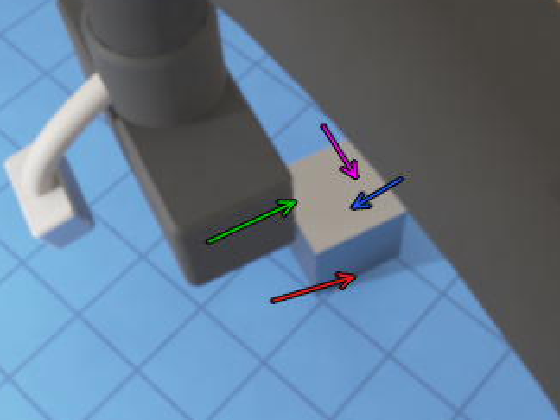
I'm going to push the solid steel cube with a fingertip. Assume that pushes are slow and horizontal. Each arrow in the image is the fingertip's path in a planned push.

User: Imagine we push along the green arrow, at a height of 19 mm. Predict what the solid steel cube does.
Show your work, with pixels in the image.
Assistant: The push goes from (208, 241) to (293, 202).
In the image, it goes mostly right.
The center of mass is at (336, 216). Projected to the push's height, it's at (336, 225).
The push's line passes above the center of mass.
Pushing right, above the center of mass, turns it clockwise.
Answer: It slides, and turns clockwise by about 10° (seen from above).
